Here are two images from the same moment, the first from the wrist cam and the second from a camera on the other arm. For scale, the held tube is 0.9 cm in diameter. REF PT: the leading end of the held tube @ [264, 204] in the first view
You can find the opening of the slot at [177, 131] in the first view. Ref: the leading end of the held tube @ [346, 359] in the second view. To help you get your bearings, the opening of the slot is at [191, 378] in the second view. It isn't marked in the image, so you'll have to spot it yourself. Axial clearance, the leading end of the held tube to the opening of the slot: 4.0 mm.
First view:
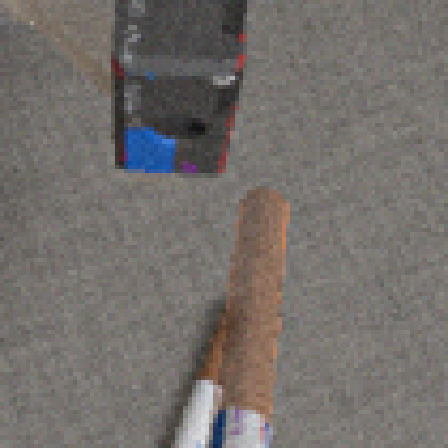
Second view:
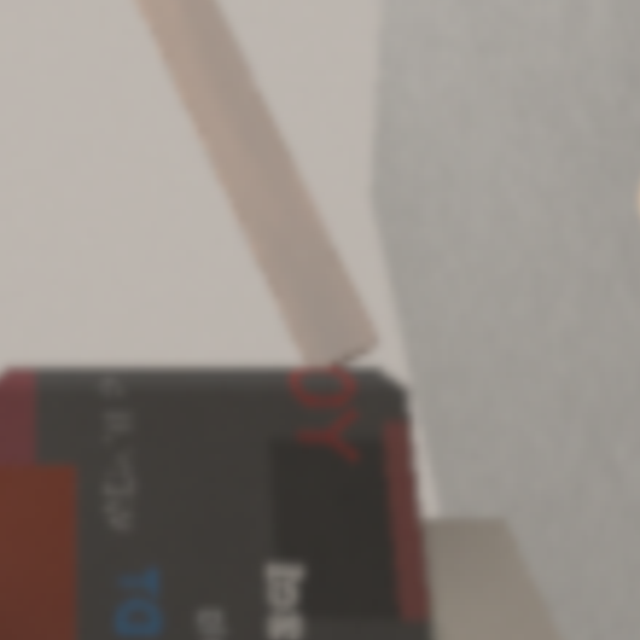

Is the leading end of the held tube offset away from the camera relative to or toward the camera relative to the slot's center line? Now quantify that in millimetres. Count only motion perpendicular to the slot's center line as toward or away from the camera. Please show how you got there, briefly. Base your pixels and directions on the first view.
The first view: tip at [264, 204], slot at [177, 131]
The second view: tip at [346, 359], slot at [191, 378]
Let g be the gap along the axis, d the offset away from the first view's camera, and s the offset to the right in the first view
s ≈ 15.9 mm
In the first view it looks 13.0 mm out along the axis: 0.88 g + 0.47 d - 0.02 s = 13.0
In the second view it looks 17.8 mm across the axis (right is positive): 0.99 d - 0.16 s = 17.8
Solving: g = 4.2 mm, d = 20.5 mm
=> Away, 20.5 mm
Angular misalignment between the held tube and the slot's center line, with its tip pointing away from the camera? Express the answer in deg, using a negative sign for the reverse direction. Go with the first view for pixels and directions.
24
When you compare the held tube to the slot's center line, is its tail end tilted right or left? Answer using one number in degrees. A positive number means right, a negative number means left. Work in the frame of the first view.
-5
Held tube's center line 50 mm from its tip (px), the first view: [240, 425]
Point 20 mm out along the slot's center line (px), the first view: [172, 237]
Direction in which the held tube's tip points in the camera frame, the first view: [0.16, -0.60, 0.78]
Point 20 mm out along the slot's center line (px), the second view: [183, 185]
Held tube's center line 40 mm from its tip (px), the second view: [198, 48]
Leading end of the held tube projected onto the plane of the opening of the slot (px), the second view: [349, 396]
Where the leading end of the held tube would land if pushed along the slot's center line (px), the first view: [264, 184]
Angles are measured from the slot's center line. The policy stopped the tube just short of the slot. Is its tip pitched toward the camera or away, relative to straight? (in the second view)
Its tip is pitched away from the camera.
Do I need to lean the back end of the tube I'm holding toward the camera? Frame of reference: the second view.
No.
